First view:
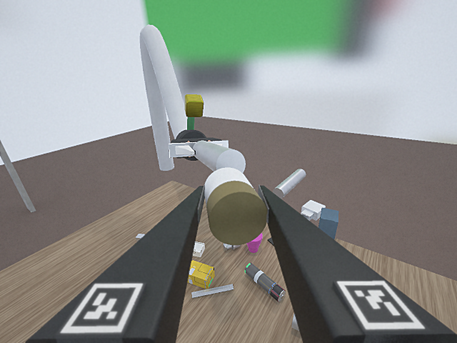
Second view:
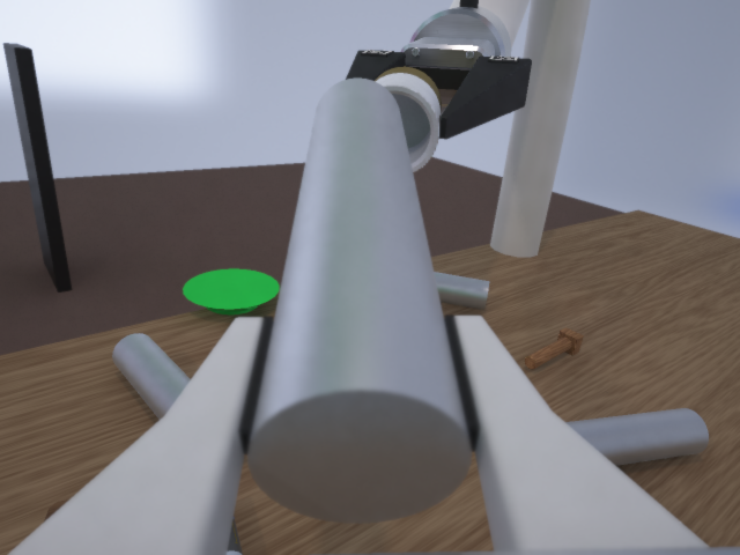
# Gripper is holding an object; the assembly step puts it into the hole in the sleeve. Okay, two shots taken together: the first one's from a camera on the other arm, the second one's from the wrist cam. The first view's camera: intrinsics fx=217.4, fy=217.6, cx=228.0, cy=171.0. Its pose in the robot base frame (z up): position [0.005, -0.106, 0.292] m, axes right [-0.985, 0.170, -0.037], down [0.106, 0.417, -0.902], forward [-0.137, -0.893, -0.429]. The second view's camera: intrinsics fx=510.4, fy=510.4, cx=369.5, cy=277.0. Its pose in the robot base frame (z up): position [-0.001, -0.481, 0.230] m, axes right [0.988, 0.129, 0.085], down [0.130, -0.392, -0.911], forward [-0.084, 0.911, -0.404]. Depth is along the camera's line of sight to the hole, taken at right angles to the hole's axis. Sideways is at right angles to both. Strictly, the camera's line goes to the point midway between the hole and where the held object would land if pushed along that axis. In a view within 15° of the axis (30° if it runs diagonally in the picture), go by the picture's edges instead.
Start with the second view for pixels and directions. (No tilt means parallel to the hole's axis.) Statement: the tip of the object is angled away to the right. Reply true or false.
false
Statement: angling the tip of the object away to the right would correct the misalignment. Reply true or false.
true
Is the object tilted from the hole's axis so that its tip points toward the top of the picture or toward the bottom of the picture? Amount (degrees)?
up, 6°
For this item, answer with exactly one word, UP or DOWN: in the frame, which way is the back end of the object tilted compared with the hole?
DOWN
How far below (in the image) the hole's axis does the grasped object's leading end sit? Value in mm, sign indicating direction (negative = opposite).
-11.3
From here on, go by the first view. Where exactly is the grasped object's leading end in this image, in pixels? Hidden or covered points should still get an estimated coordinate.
(231, 165)
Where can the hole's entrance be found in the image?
(226, 188)
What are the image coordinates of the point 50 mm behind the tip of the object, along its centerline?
(217, 157)
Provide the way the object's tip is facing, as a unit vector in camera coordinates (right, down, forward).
[0.32, 0.20, -0.93]
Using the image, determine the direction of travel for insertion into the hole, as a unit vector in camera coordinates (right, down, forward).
[0.16, 0.31, -0.94]
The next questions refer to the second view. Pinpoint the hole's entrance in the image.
(393, 133)
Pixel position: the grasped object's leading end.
(357, 122)
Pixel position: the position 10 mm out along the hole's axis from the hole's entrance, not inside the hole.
(390, 139)
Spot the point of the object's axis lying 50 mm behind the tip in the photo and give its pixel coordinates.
(358, 186)
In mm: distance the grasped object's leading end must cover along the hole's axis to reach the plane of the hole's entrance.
31.5 mm
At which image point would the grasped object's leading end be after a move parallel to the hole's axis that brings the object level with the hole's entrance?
(370, 104)
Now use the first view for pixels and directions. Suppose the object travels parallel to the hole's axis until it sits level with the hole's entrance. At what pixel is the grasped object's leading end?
(237, 175)
